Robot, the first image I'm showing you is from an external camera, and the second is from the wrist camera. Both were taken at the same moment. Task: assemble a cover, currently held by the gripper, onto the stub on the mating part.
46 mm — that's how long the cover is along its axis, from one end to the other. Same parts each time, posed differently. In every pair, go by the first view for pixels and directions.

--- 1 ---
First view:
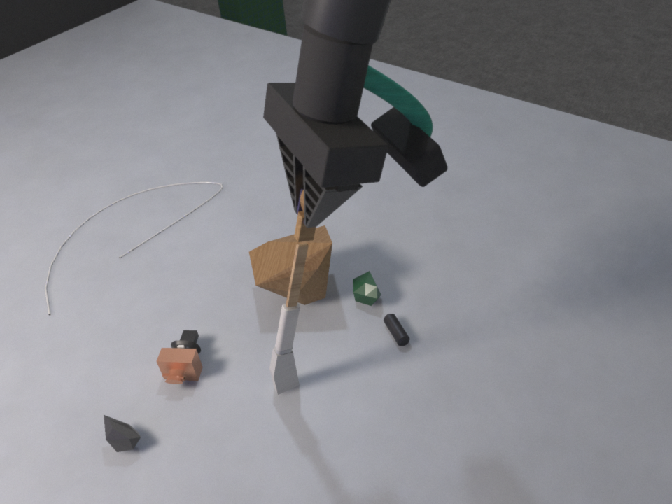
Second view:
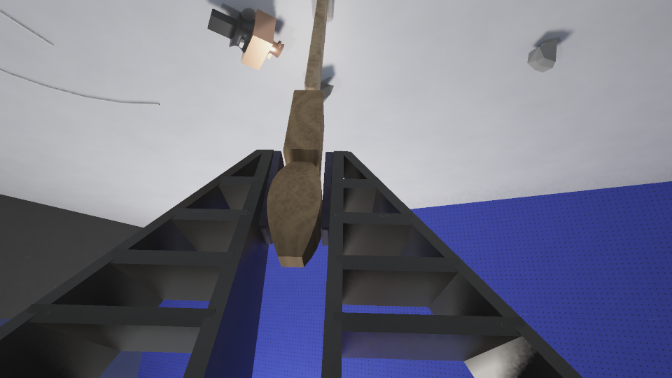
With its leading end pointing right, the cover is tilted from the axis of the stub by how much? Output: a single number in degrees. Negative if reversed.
0

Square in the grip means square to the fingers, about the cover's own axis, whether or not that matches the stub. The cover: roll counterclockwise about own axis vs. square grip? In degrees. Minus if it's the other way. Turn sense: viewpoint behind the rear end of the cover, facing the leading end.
0

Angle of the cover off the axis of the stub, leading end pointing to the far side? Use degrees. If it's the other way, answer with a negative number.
0
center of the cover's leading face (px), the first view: (303, 238)
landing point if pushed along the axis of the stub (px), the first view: (302, 244)
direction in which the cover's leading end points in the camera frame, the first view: [-0.18, 0.80, 0.57]

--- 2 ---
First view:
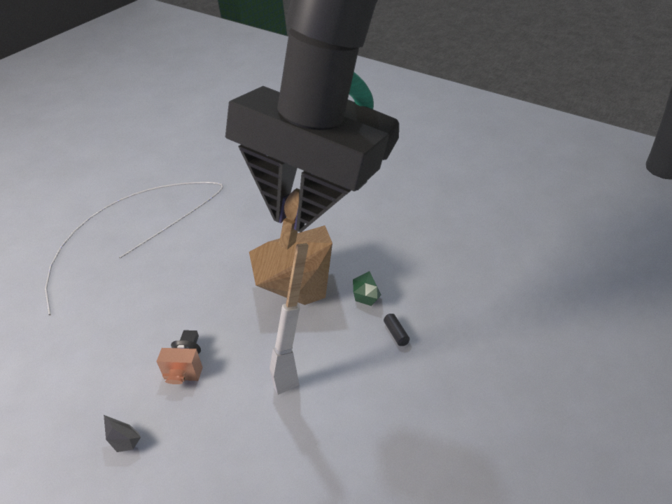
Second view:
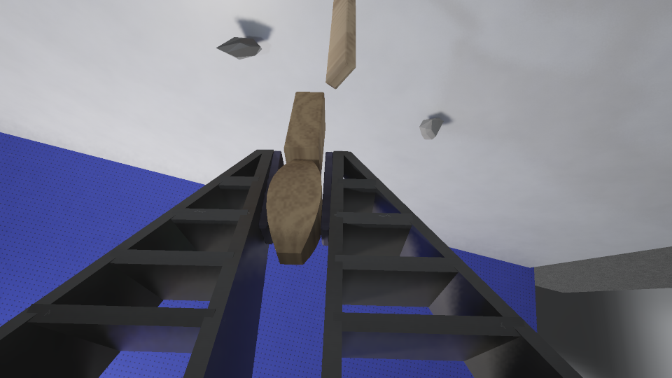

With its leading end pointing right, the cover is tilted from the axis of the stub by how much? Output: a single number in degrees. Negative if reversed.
-1

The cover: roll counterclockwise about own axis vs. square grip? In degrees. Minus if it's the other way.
0

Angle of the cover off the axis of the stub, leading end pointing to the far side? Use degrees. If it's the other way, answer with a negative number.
-3
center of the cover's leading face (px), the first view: (287, 244)
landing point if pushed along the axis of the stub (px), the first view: (286, 246)
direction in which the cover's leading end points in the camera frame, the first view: [-0.20, 0.83, 0.52]

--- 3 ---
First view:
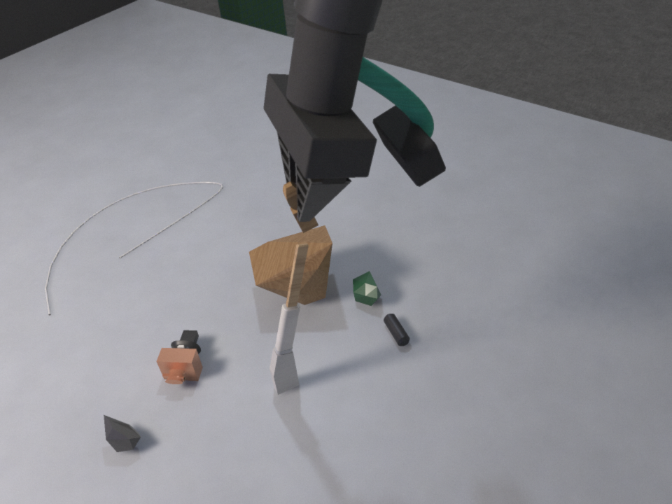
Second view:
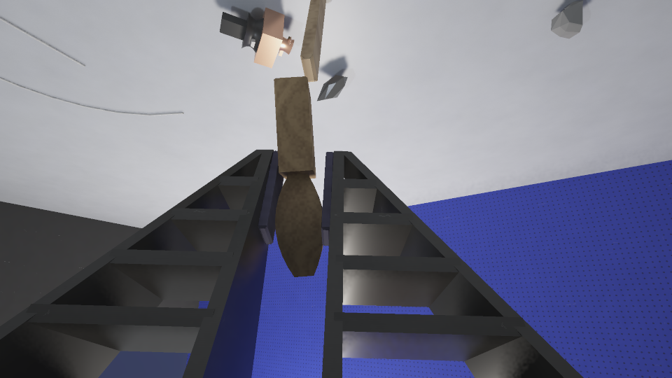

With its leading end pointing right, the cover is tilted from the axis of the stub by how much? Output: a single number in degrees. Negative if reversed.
26

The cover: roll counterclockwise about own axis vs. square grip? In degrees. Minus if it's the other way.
-2

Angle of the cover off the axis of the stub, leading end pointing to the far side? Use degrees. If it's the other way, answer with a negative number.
19
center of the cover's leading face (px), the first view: (309, 226)
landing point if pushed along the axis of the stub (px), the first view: (306, 242)
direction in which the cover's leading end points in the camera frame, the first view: [0.29, 0.60, 0.75]

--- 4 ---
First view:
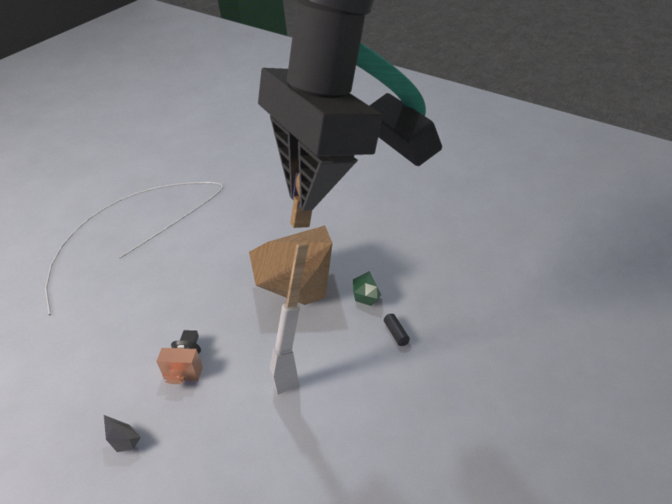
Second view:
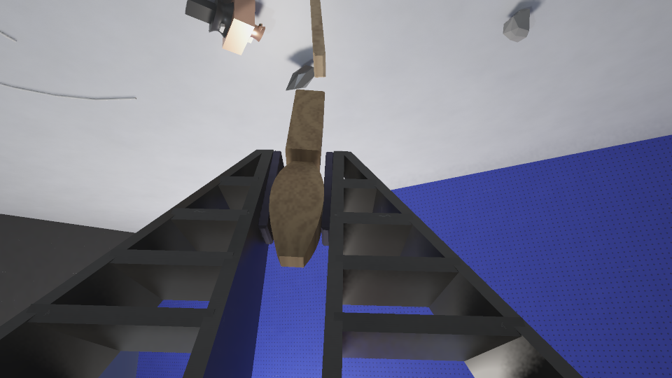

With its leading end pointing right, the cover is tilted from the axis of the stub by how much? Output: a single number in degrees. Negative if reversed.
1

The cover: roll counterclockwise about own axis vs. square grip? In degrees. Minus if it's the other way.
-4

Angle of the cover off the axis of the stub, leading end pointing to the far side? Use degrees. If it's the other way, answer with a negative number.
-6
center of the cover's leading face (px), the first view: (299, 225)
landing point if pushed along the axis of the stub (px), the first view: (296, 242)
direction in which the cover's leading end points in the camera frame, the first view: [-0.16, 0.86, 0.48]

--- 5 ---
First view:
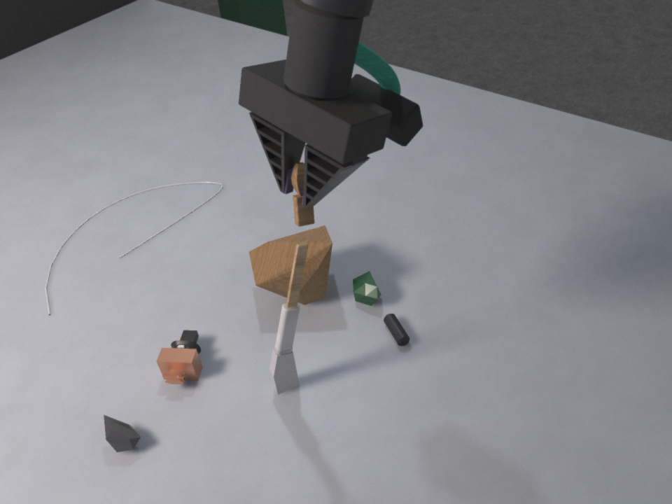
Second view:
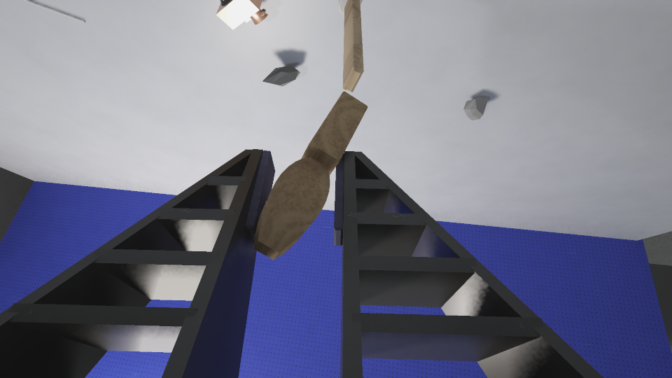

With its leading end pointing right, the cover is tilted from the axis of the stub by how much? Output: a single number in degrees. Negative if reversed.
14

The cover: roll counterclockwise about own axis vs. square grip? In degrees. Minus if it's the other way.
-24

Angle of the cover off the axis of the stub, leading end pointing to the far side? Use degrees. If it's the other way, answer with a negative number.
-14
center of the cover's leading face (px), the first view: (304, 223)
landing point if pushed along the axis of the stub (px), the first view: (301, 242)
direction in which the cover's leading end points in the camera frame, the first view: [0.05, 0.93, 0.35]

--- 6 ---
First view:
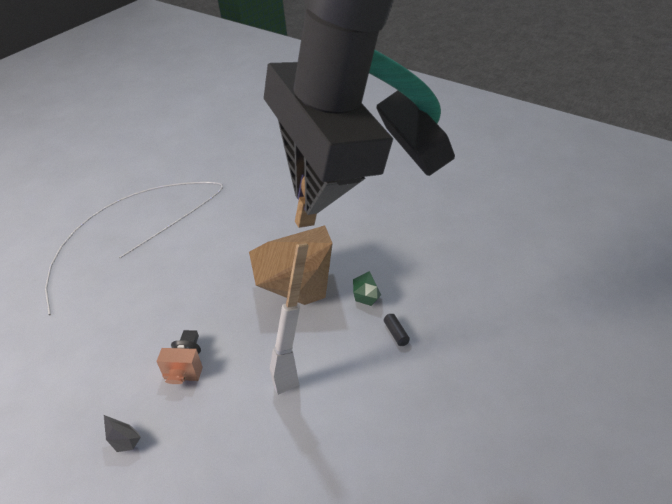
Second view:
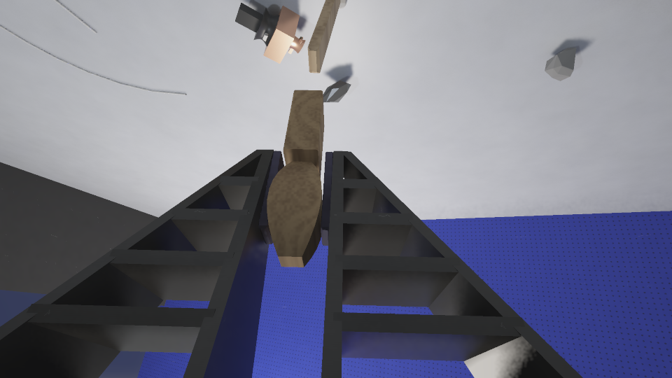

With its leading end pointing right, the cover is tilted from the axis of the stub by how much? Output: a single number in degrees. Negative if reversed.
-1

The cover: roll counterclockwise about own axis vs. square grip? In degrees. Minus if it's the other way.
0

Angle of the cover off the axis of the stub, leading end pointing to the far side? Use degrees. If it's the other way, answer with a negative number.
6
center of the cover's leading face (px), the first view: (304, 223)
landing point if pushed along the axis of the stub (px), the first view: (300, 246)
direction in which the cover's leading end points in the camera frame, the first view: [-0.19, 0.74, 0.65]
